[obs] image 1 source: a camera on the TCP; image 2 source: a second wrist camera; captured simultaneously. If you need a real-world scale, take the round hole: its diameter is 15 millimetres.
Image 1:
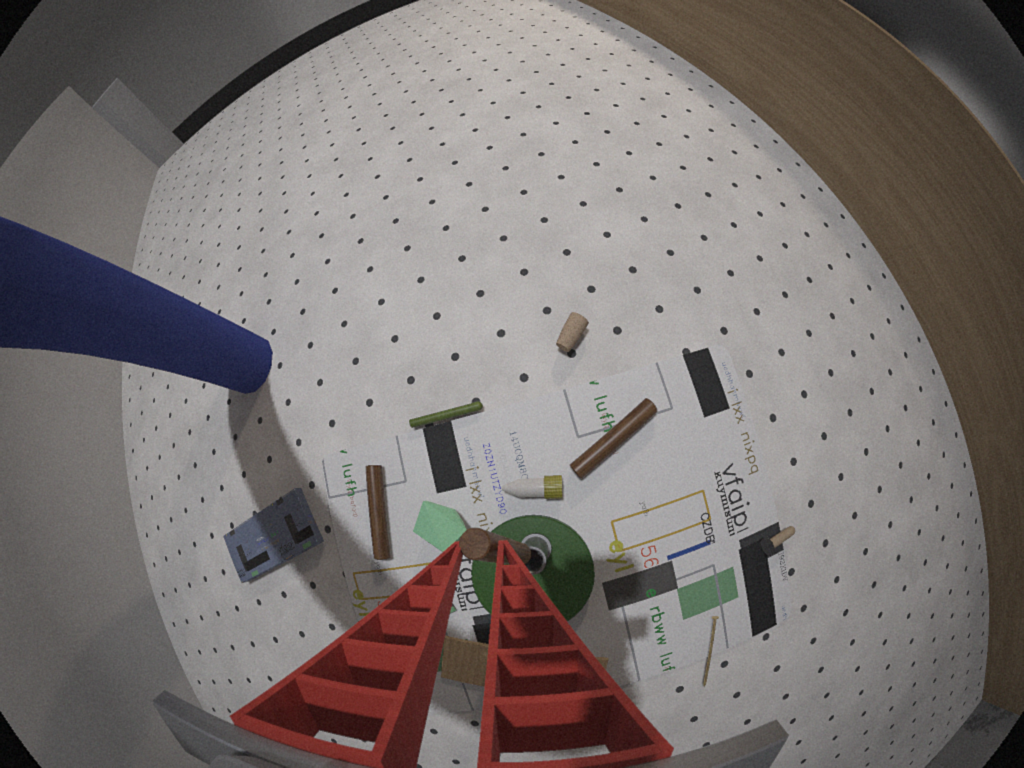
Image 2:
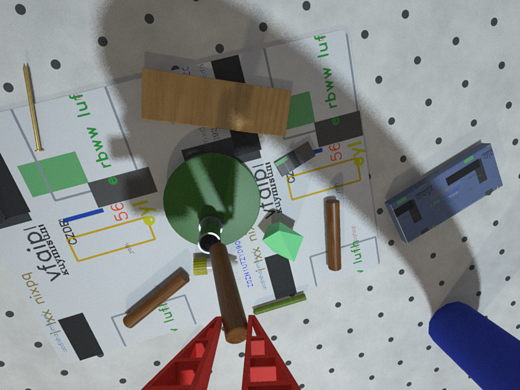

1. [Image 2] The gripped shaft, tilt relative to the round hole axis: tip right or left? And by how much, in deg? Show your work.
Tip at [217, 249]
50 mm back along its center line: [228, 295]
If it were straight, that would be at [217, 281]
The difference has a component of 12.6 px right
At about 1.51 px/mm, that's 12.6 / 1.51 = 8.3 mm
Its back end leans asin(8.3 / 50) = 10° that way, so its tip points left
Final answer: 10° left
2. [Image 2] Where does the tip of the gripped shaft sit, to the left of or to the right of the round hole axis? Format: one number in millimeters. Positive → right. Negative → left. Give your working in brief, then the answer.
Tip at [217, 249], round hole at [209, 243]
Gap along the axis ≈ 2.1 mm
Pushed straight in, it lands at [217, 248]
Its miss has a component of 8.8 px right
Scale that way ≈ 1.21 px/mm
Offset = 8.8 / 1.21 = 7.3 mm
Final answer: 7.3
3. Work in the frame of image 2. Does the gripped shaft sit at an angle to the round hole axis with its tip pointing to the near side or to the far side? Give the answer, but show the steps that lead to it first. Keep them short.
Tip at [217, 249]
50 mm back along its center line: [228, 295]
If it were straight, that would be at [217, 281]
The difference has a component of 16.4 px to the far side
At about 1.35 px/mm, that's 16.4 / 1.35 = 12.1 mm
Its back end leans asin(12.1 / 50) = 14° that way, so its tip points to the near side
Final answer: Near side
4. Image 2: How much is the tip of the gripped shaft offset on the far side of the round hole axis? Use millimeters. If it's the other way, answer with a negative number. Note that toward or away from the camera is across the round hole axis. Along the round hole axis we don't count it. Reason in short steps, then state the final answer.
Image 2: tip at [217, 249], round hole at [209, 243]
Image 1: tip at [520, 554], round hole at [531, 560]
Let g be the gap along the axis, d the offset away from image 2's camera, and s the offset to the right in image 2
s ≈ 7.3 mm
In image 2 it looks 4.5 mm out along the axis: 0.39 g + 0.92 d - 0.04 s = 4.5
In image 1 it looks -1.8 mm out along the axis: 0.24 g - 0.94 d + 0.23 s = -1.8
Solving: g = 2.2 mm, d = 4.3 mm
Final answer: 4.3
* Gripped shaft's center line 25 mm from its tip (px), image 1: [509, 551]
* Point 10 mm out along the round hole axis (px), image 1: [529, 564]
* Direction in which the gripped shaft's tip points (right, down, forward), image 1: [0.27, 0.47, 0.84]
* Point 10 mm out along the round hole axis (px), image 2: [208, 248]
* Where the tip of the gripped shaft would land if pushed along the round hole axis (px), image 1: [520, 553]
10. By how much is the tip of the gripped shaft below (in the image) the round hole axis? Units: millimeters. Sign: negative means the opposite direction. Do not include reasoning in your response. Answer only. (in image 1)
-4.9
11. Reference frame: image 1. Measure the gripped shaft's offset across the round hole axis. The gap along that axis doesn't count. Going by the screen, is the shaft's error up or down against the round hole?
The error is up on the screen.
